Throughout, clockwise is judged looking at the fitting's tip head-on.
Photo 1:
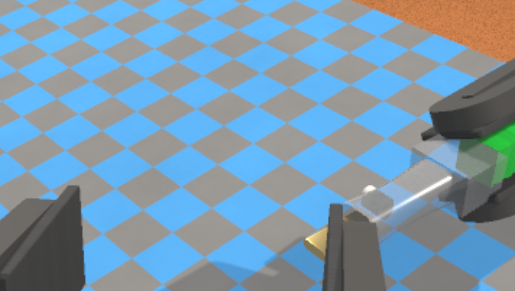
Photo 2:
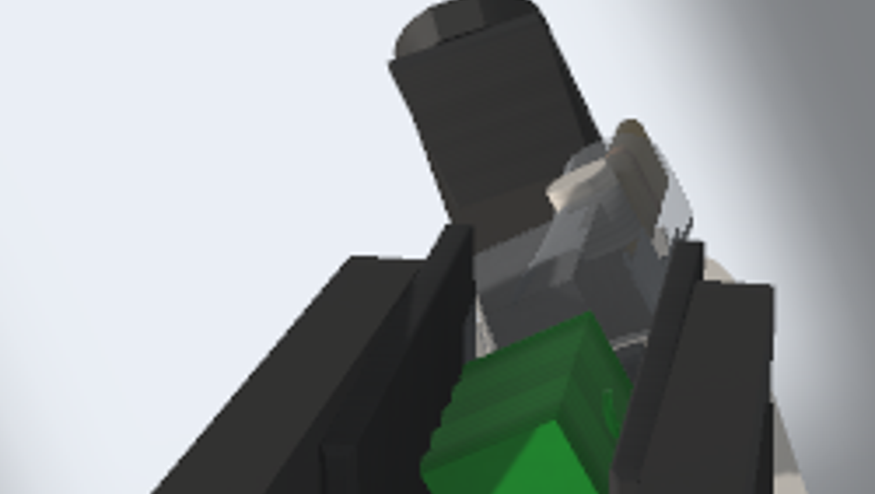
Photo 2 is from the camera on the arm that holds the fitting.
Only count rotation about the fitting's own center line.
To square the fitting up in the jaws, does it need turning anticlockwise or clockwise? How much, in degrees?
28.5 degrees anticlockwise
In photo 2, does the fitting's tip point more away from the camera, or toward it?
Away
